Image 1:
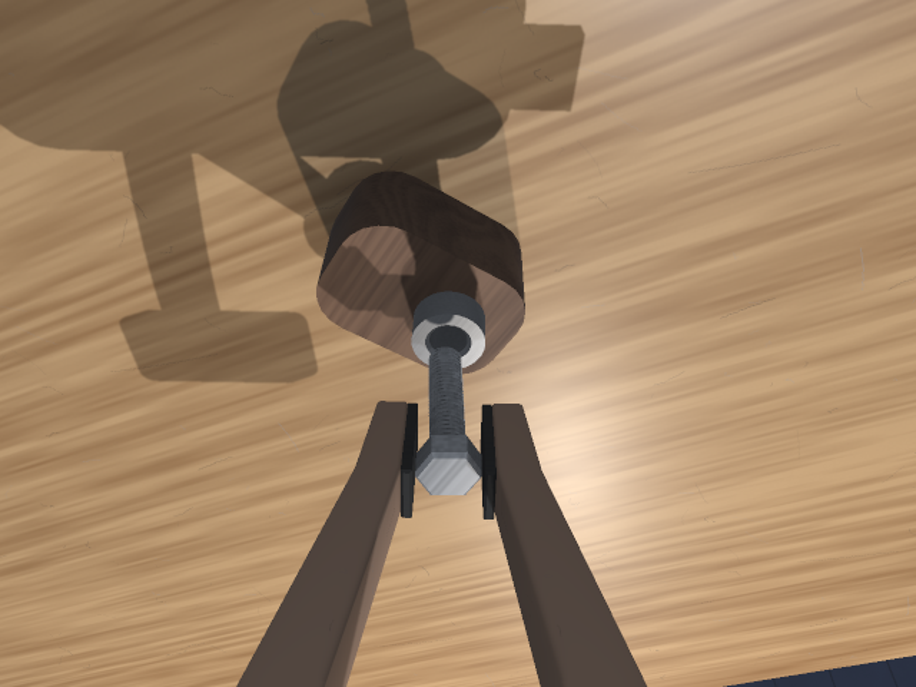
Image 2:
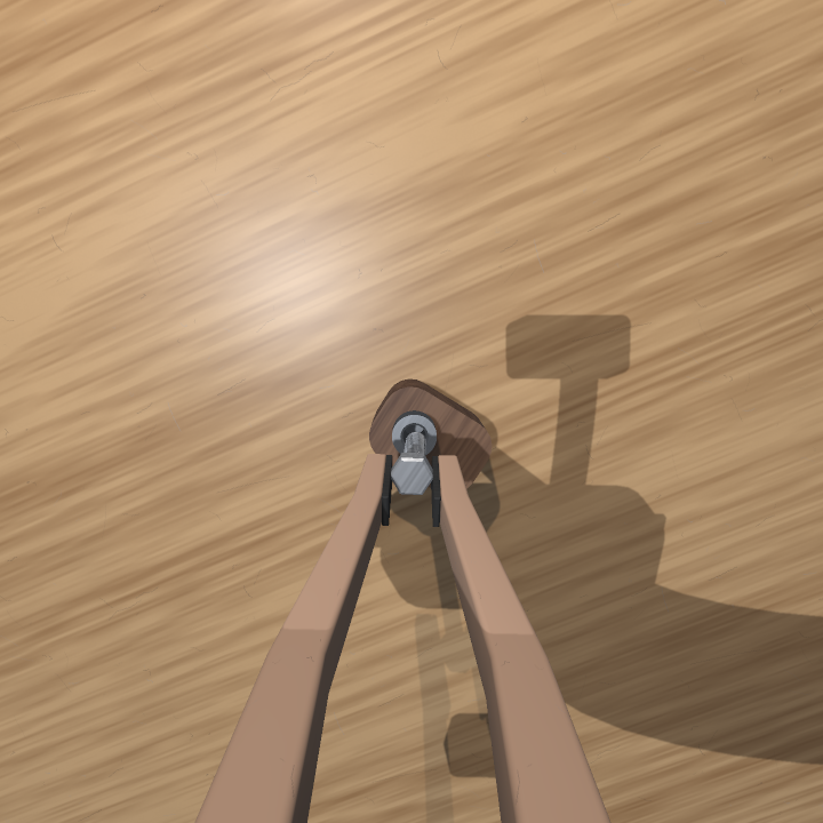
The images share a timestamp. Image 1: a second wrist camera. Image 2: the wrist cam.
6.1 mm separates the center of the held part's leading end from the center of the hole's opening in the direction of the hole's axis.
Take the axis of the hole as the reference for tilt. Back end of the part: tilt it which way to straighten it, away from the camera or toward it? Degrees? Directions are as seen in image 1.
Away from the camera, 3°
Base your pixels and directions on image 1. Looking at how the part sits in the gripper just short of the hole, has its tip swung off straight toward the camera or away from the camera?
Its tip has swung 3° away from the camera.
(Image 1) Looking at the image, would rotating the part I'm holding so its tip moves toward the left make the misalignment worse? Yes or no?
Yes
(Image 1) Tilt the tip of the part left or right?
Right
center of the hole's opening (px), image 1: (448, 342)
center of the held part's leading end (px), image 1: (445, 358)
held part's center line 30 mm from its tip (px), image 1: (447, 449)
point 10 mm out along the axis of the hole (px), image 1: (447, 370)
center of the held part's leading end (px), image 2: (416, 441)
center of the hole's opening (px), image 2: (414, 436)
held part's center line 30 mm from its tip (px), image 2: (412, 468)
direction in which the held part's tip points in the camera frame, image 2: [0.05, -0.25, 0.97]
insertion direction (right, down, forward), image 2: [-0.01, -0.19, 0.98]
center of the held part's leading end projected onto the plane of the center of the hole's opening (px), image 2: (415, 437)
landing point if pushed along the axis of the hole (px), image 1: (445, 342)
